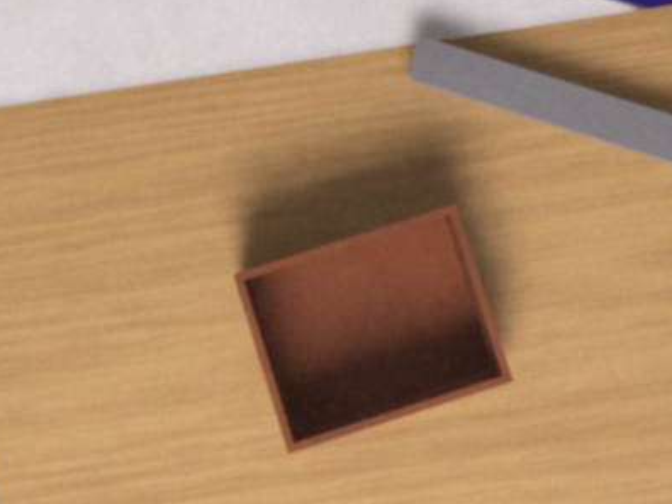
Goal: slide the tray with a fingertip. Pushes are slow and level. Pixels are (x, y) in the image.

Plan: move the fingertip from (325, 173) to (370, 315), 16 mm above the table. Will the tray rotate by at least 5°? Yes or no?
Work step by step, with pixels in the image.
In the image, it goes mostly down.
The center of mass is at (371, 324).
The push's line passes through the center of mass.
Pushing down, through the center of mass, slides it with almost no turn.
Answer: No
